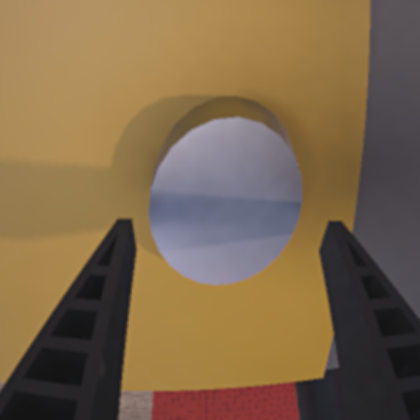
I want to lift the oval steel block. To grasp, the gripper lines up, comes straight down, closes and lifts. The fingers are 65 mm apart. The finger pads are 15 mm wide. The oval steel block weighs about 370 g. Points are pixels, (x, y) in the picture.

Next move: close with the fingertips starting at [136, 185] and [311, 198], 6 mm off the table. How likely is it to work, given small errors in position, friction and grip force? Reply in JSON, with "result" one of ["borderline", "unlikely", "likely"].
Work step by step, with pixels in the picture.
Way in: clear.
The fingers overlap it by 8 mm from their tips.
Width at the pads: 53 mm
Once gripped, the pads press on it head-on.
Weight: about 370 g
Center of mass: [224, 204], 5 mm horizontally from the middle of where it's gripped
The pads can hold that.
Answer: {"result": "likely"}
